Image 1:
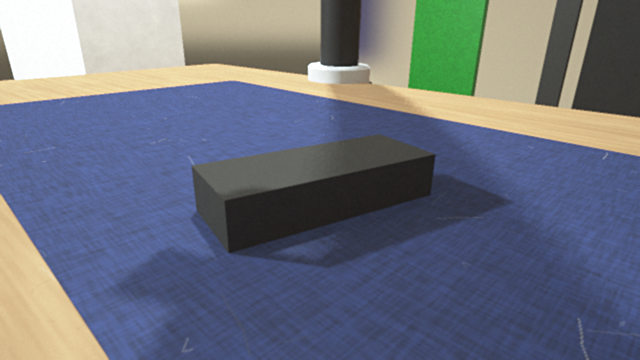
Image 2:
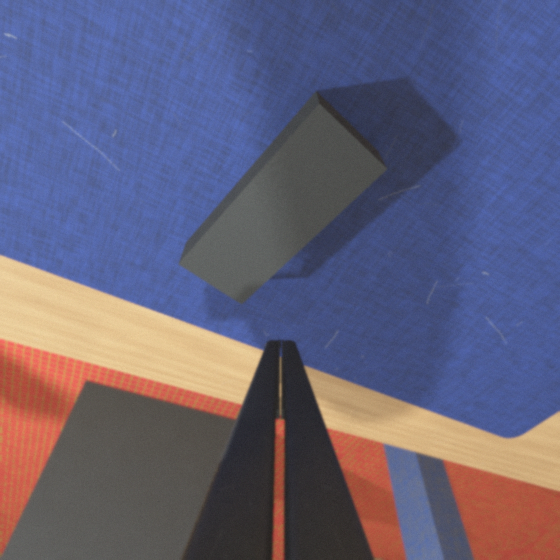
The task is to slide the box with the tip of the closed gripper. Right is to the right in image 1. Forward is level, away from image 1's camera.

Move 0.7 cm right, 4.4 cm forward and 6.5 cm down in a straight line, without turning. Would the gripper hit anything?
No
